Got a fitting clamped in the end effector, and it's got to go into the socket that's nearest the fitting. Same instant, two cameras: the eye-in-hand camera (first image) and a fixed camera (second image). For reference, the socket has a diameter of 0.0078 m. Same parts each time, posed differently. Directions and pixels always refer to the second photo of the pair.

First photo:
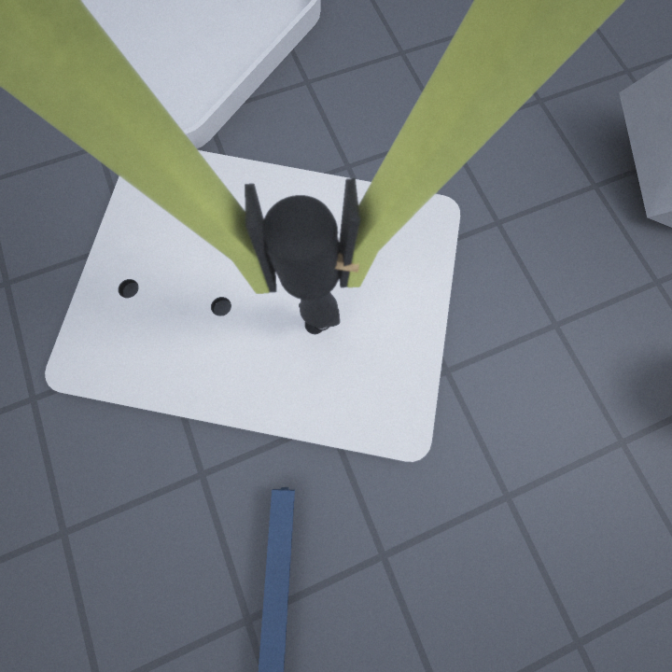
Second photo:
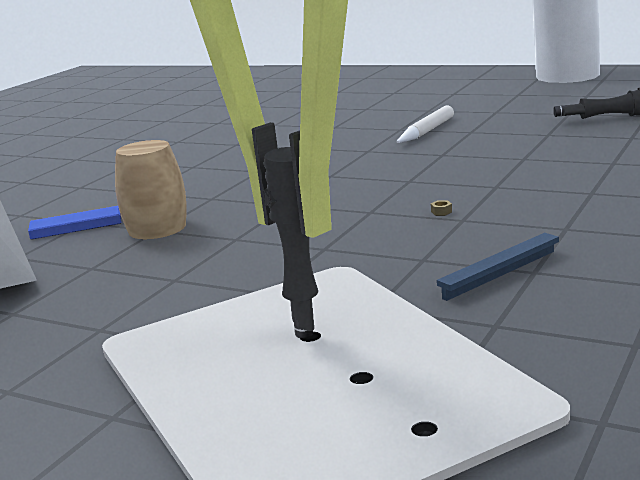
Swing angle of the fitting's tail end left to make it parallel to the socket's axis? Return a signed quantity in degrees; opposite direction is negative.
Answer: 1.5
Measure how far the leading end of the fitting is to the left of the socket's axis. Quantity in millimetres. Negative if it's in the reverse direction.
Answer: 2.3
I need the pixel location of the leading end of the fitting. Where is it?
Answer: (304, 334)
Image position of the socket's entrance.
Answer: (310, 336)
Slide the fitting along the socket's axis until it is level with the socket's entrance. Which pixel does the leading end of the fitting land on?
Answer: (304, 334)
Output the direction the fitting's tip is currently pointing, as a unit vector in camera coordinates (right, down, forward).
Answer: [0.07, 0.91, 0.41]
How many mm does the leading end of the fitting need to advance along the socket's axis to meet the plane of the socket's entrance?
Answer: 0.4 mm

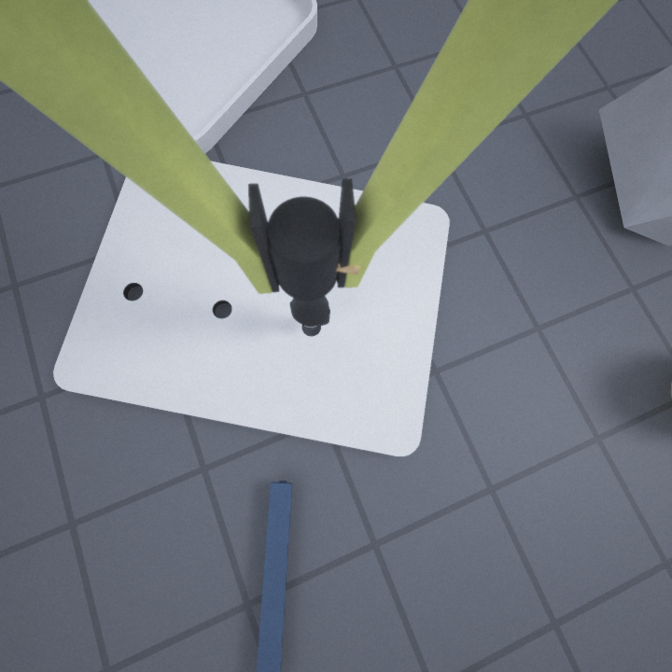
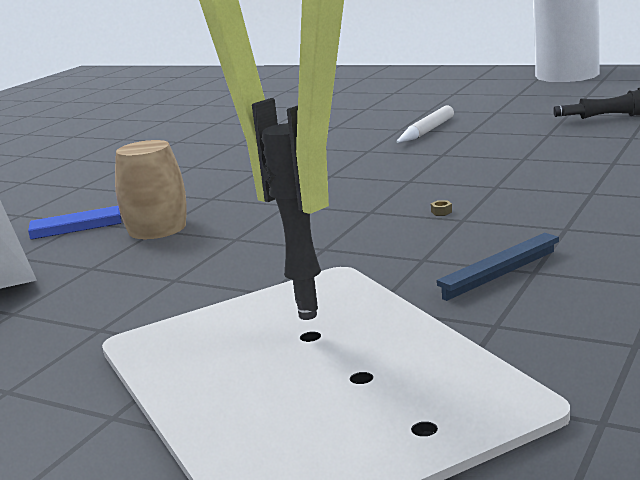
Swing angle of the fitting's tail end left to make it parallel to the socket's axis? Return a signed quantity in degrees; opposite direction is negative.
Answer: 0.0
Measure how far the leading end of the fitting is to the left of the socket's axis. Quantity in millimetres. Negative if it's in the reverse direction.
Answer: 0.0
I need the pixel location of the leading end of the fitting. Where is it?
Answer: (307, 316)
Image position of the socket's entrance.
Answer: (310, 336)
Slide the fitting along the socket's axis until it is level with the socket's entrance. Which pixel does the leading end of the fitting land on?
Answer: (310, 336)
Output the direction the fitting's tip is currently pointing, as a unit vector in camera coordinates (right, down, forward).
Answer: [0.10, 0.93, 0.36]
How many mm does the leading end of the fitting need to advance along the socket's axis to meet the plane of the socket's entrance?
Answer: 8.9 mm

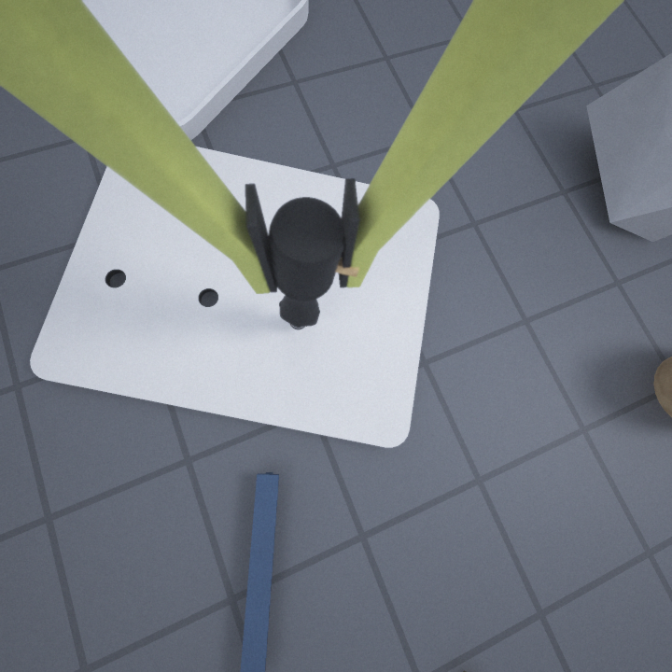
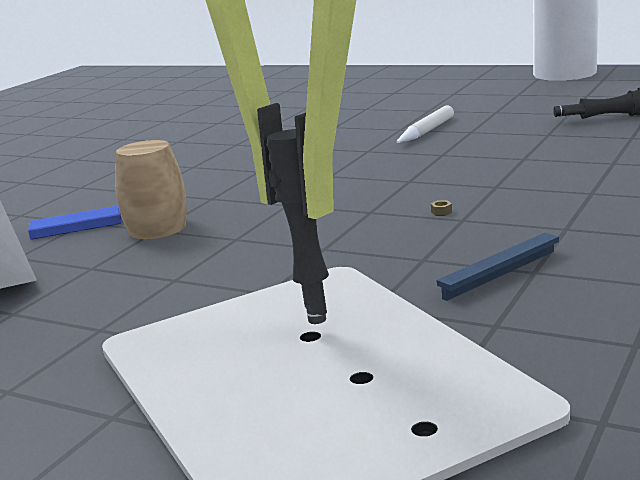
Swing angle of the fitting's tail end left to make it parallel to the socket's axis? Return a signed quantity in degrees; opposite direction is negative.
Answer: -1.7
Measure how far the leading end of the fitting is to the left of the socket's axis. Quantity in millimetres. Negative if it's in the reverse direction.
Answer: -3.4
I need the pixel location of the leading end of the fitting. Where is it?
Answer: (317, 320)
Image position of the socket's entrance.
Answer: (310, 336)
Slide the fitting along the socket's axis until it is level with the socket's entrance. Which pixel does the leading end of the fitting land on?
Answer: (318, 333)
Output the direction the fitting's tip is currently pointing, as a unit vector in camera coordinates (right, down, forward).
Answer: [0.14, 0.94, 0.32]
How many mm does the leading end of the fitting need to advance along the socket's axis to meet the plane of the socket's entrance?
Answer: 5.7 mm

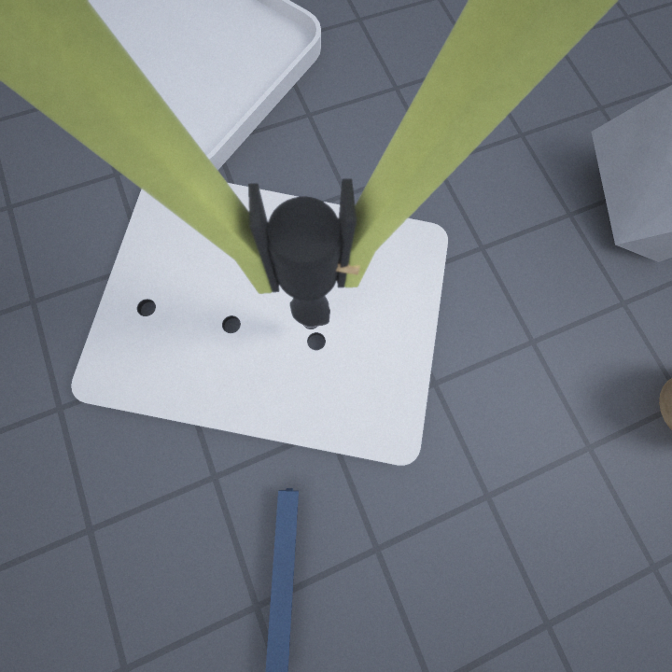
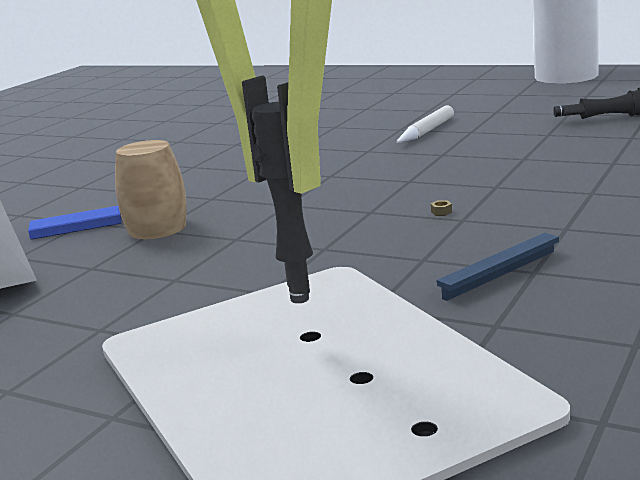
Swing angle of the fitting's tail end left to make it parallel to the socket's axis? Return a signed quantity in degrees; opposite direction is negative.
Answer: 0.0
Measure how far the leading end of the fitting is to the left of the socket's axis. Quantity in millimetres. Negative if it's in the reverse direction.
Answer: 2.2
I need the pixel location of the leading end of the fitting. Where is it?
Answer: (299, 299)
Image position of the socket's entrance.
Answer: (310, 336)
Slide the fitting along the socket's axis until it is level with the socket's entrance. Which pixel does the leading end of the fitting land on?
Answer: (305, 342)
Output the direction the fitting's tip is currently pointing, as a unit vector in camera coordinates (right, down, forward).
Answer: [0.10, 0.93, 0.36]
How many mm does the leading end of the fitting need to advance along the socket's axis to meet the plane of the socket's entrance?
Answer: 18.1 mm

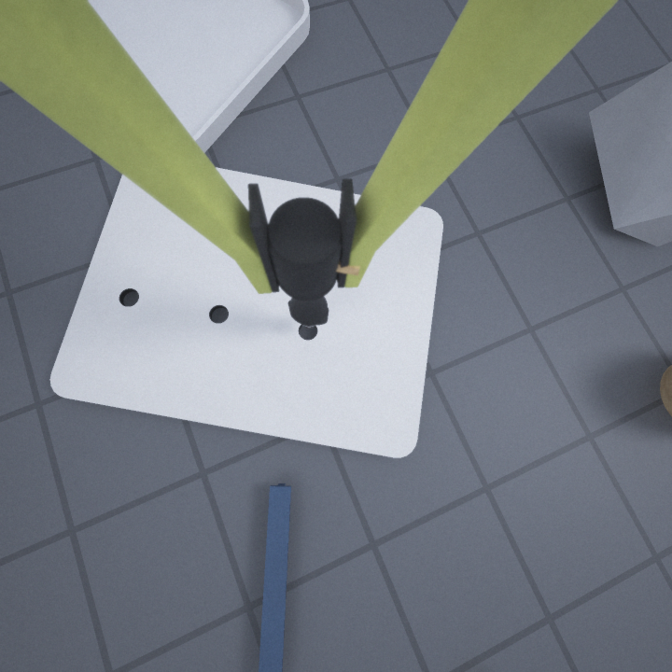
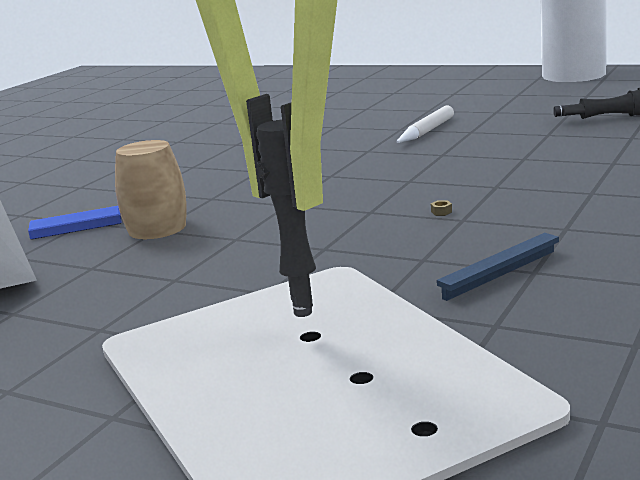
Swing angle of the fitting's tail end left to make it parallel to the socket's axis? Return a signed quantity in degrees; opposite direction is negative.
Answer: 0.0
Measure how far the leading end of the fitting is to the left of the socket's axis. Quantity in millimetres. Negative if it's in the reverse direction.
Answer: 1.7
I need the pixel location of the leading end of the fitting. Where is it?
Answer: (303, 313)
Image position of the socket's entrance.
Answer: (310, 336)
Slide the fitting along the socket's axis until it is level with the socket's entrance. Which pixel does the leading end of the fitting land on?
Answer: (306, 337)
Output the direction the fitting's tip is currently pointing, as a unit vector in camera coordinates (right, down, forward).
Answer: [0.10, 0.93, 0.36]
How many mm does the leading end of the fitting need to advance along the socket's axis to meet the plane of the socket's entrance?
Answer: 10.6 mm

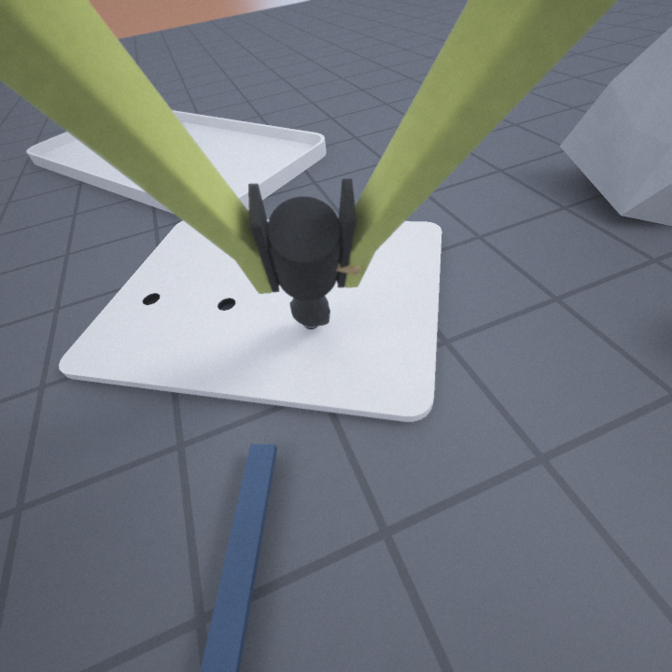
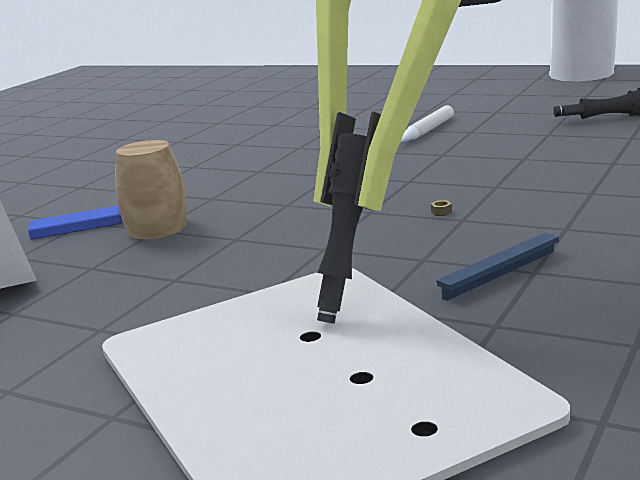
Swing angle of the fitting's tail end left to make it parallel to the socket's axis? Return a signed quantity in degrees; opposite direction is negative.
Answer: 17.5
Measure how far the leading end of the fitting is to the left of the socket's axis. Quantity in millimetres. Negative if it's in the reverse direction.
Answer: -6.6
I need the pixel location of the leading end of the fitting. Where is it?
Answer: (325, 322)
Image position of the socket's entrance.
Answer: (310, 336)
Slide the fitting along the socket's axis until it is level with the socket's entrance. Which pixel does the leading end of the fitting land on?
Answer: (326, 327)
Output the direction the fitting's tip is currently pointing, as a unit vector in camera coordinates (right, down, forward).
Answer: [-0.19, 0.98, -0.06]
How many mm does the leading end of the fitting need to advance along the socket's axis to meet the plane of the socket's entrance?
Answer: 2.2 mm
